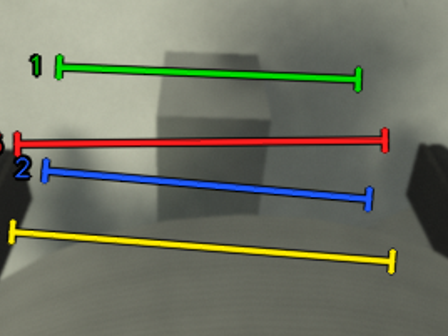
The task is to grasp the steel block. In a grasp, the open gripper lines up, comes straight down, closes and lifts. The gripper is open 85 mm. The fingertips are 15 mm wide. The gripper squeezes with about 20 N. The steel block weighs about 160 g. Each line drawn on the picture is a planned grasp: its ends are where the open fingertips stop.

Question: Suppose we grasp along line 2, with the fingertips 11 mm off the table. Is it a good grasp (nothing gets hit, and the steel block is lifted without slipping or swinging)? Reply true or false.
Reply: true
